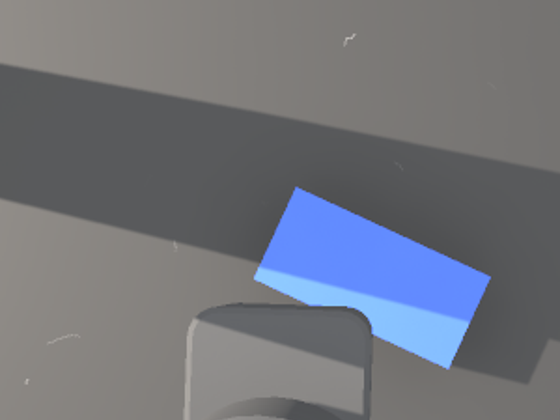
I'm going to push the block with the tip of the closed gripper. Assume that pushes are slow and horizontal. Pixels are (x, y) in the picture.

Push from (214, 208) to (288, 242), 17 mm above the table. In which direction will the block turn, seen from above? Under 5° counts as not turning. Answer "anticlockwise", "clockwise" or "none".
none
